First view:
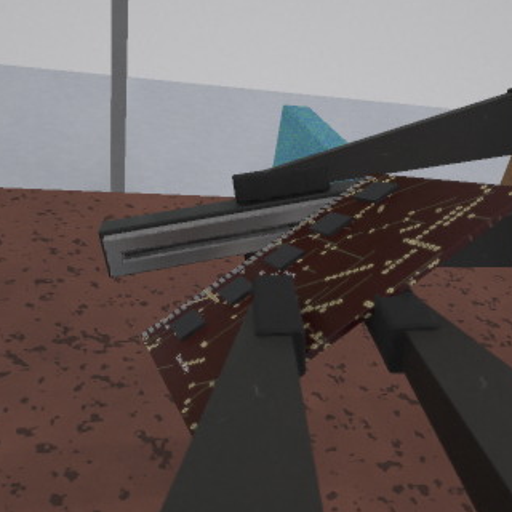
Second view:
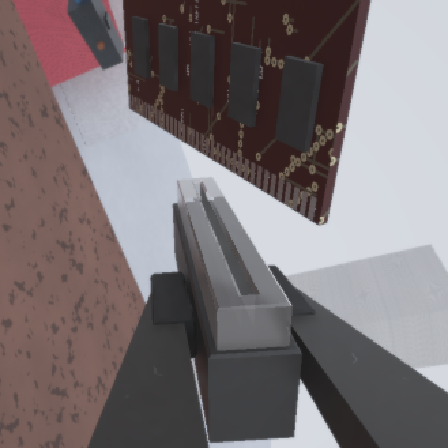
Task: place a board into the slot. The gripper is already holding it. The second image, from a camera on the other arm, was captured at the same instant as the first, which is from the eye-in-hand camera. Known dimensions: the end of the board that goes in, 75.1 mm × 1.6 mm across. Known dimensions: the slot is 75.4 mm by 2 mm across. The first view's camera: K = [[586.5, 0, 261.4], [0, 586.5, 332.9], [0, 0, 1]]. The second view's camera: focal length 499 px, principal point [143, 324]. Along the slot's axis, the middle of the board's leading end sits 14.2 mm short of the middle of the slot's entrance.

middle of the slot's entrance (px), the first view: [255, 233]
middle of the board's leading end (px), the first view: [259, 254]
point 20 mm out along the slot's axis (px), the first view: [268, 249]
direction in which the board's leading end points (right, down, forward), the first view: [-0.33, -0.29, 0.90]
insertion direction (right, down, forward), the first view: [-0.17, -0.35, 0.92]
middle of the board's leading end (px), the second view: [201, 151]
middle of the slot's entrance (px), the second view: [214, 220]
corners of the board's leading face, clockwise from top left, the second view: [131, 110], [137, 109], [320, 220], [311, 222]
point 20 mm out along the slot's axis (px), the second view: [214, 121]
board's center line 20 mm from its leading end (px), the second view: [204, 41]
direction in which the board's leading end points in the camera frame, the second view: [0.05, 0.78, 0.62]
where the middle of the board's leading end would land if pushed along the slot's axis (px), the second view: [203, 218]
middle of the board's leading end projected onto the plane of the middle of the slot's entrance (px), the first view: [251, 242]

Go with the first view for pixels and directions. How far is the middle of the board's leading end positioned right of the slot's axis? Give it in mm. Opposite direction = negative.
-1.3

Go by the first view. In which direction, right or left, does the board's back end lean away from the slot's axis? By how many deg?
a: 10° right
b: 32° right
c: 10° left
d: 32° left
a

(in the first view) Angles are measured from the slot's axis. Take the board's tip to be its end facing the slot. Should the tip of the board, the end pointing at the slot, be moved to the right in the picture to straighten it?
Yes

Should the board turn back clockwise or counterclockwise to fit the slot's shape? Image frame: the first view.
clockwise

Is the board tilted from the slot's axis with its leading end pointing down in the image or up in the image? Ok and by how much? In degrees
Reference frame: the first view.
down, 3°

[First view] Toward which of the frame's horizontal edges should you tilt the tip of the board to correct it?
Toward the top edge

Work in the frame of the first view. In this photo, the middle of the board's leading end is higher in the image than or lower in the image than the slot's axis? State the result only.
lower

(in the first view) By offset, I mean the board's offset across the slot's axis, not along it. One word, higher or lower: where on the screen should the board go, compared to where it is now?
higher

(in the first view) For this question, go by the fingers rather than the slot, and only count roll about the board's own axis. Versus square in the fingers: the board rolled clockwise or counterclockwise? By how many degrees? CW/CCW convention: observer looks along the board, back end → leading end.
counterclockwise, 29°

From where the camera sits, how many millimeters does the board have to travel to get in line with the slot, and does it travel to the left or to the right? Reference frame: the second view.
2.5 mm, to the right

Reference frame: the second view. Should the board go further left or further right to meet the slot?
right
